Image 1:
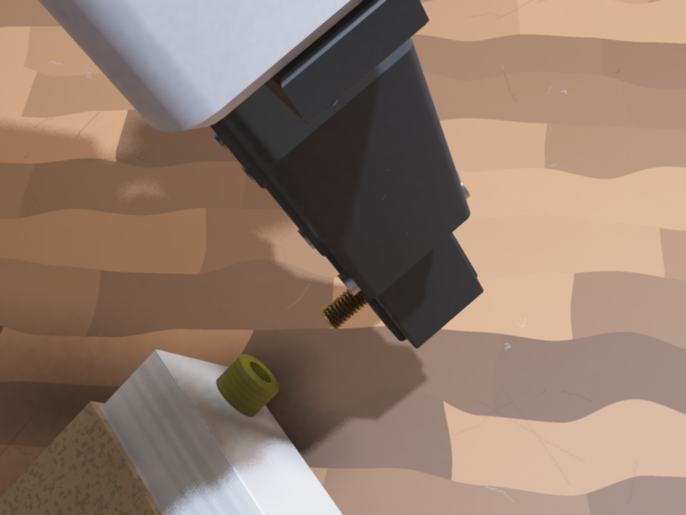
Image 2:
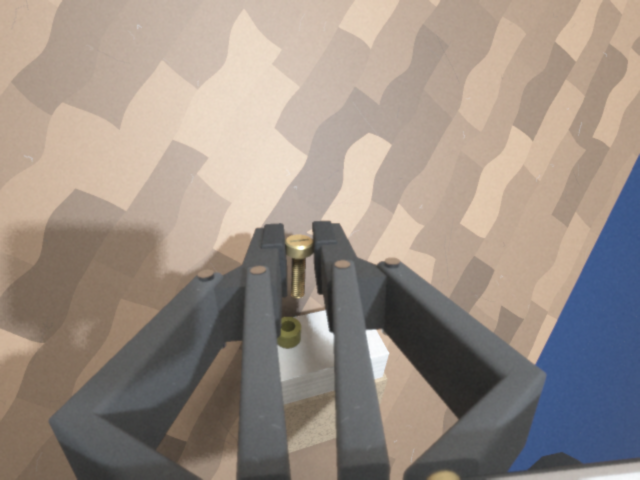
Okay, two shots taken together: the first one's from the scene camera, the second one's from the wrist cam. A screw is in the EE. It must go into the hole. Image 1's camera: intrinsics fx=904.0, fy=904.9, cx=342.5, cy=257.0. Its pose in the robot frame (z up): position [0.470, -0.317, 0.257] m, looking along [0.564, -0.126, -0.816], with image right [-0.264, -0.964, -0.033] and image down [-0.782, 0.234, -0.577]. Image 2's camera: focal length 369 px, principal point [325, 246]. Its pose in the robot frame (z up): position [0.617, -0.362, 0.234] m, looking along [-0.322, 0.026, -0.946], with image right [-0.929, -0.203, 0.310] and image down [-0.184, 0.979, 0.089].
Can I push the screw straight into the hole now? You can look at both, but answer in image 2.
Not yet. Tilt the screw's rear end 9° toward the camera, pivoting on its tip. Shift the screw 4 mm left. Then guide it straight in.
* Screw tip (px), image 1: [327, 320]
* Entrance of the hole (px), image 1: [260, 372]
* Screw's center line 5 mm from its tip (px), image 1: [345, 306]
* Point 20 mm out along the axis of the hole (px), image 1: [319, 311]
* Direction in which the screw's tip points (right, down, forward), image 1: [-0.77, 0.64, 0.06]
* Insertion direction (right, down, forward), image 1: [-0.69, 0.71, 0.17]
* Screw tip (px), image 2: [297, 294]
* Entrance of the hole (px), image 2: [288, 326]
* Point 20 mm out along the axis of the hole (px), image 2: [288, 295]
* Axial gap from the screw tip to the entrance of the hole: 20 mm
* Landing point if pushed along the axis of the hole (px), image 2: [296, 326]
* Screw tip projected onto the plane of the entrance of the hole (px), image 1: [266, 383]
